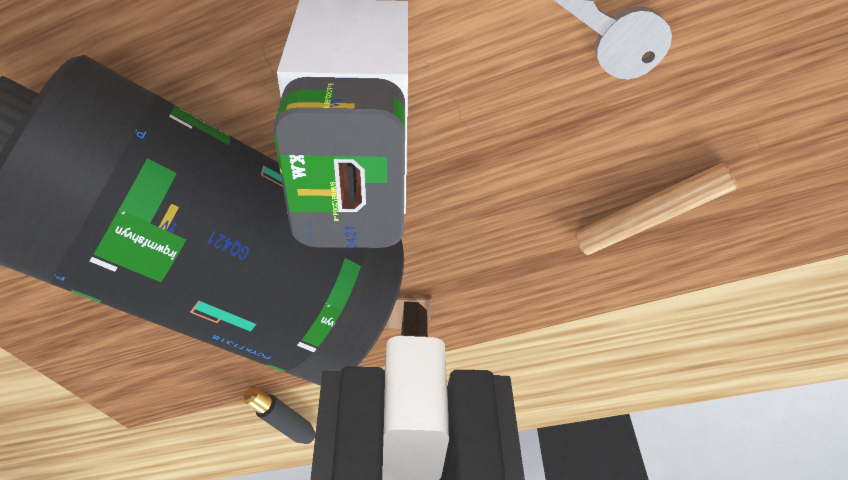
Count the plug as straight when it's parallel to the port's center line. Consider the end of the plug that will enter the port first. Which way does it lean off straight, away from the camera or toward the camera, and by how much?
Away from the camera, 5°

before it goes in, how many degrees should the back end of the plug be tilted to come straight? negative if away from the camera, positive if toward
-5°

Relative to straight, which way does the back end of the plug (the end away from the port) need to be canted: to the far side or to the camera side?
Far side

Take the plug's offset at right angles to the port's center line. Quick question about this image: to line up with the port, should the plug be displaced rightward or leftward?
It should be displaced leftward.

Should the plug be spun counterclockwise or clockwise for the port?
Counterclockwise

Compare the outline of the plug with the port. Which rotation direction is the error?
Clockwise

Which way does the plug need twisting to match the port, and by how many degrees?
Counterclockwise, 3°
